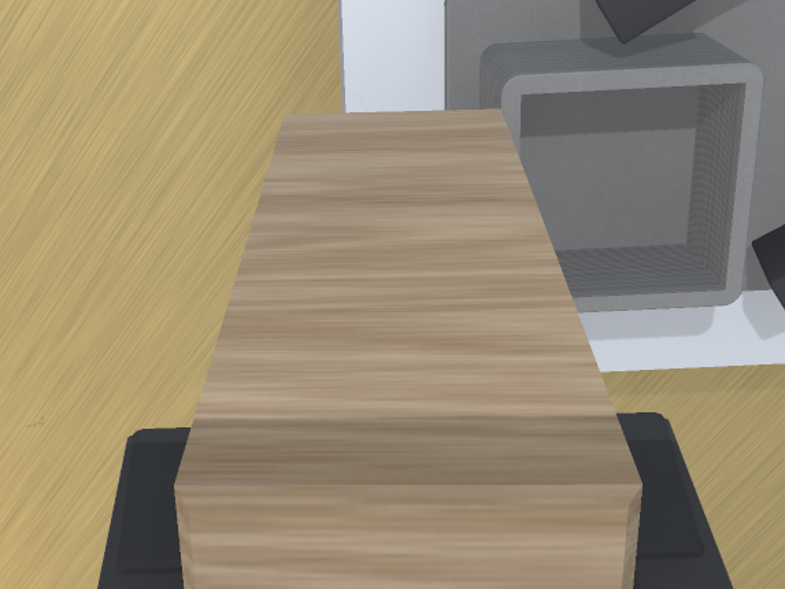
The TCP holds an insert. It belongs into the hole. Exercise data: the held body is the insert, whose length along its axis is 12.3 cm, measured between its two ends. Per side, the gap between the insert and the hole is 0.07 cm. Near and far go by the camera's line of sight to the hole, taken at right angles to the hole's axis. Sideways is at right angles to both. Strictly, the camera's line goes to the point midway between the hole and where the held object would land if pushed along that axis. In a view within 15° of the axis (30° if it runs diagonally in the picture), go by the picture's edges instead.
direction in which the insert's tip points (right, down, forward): [0.06, -0.42, 0.91]
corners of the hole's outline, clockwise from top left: (521, 94), (746, 82), (725, 290), (516, 300)
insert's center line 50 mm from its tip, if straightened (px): (415, 325)
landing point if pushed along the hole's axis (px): (392, 210)
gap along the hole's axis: 1.1 mm
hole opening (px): (626, 196)
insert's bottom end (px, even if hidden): (392, 212)
